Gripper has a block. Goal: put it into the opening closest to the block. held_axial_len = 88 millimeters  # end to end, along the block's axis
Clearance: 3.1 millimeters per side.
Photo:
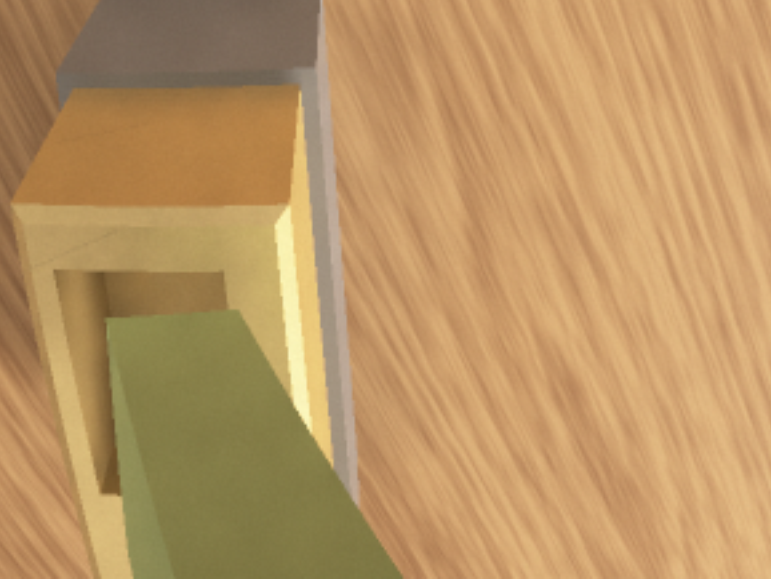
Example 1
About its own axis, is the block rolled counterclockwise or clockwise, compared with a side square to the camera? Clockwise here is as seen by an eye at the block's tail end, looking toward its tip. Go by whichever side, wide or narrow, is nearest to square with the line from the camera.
Clockwise
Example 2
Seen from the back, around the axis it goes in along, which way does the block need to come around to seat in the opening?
Counterclockwise
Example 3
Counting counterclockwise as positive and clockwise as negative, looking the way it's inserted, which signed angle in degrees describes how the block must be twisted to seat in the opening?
3.4°
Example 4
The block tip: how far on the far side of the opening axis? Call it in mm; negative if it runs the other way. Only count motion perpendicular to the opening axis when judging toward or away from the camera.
-3.4
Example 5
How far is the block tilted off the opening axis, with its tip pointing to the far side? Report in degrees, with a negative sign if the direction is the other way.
17.0
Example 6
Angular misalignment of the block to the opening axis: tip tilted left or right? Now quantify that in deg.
12.5° left
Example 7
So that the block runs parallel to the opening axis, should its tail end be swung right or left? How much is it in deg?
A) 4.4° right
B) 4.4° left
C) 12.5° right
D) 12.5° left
D
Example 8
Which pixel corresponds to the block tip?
[181, 437]
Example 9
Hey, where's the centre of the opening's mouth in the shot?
[157, 393]
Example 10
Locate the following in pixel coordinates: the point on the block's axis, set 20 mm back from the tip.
[207, 509]
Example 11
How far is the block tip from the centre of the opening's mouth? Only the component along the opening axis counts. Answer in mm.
12.5 mm
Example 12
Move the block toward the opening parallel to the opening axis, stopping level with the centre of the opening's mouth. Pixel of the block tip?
[191, 382]
